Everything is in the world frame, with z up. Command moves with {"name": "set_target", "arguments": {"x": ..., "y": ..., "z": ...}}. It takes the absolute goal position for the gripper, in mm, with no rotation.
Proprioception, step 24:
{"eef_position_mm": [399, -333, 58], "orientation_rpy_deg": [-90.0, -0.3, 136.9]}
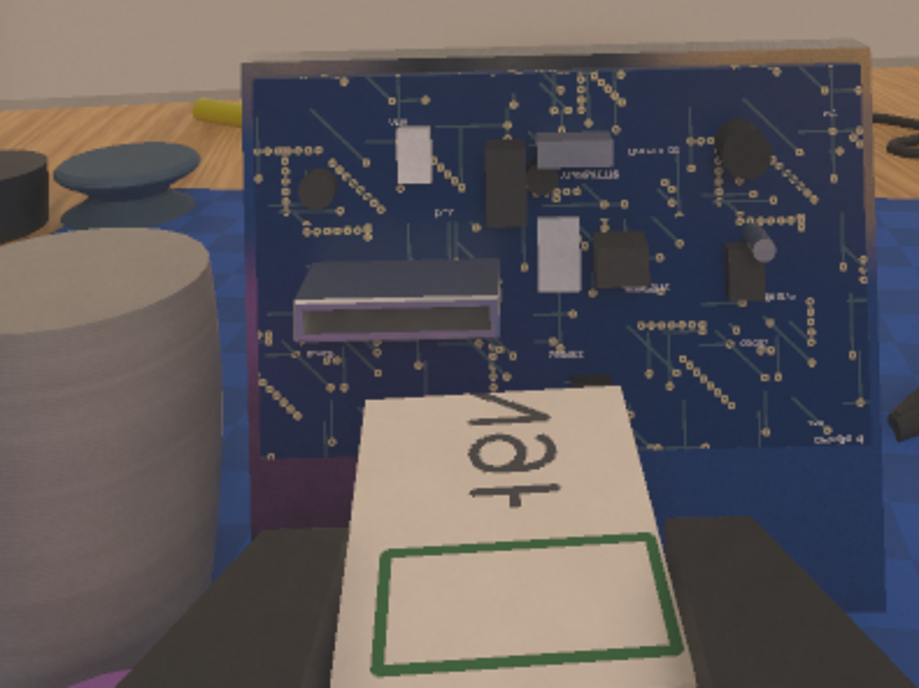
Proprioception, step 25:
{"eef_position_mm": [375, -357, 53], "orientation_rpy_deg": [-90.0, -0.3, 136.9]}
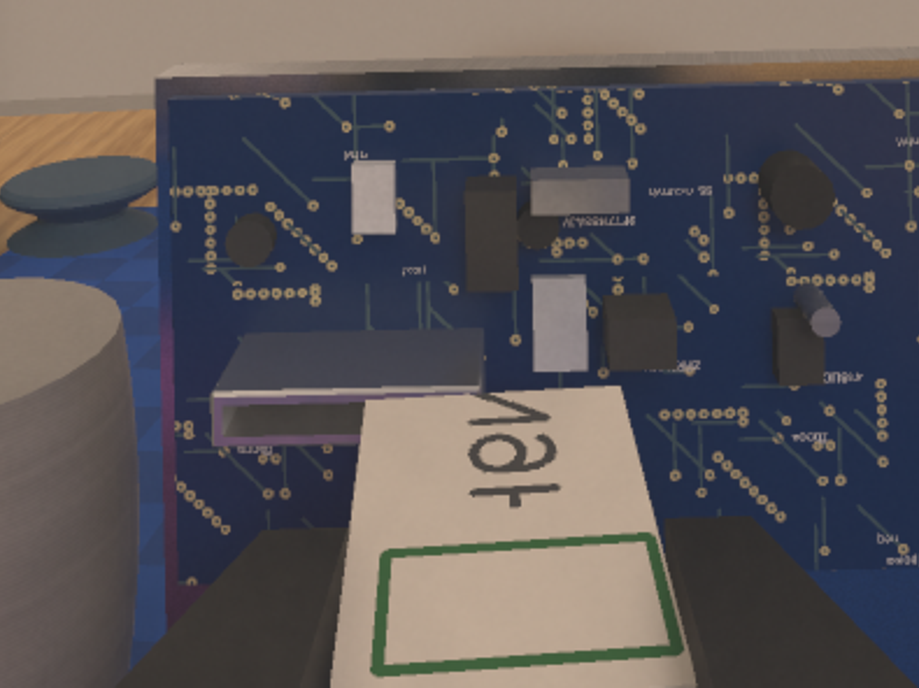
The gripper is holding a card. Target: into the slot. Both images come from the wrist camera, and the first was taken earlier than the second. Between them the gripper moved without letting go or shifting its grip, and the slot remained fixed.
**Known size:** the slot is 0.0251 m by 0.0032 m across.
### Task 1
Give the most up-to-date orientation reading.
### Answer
[-90.0, -0.3, 136.9]
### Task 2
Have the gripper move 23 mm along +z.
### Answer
{"name": "set_target", "arguments": {"x": 375, "y": -357, "z": 76}}
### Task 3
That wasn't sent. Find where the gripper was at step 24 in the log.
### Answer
[399, -333, 58]
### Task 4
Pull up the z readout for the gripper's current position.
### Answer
53
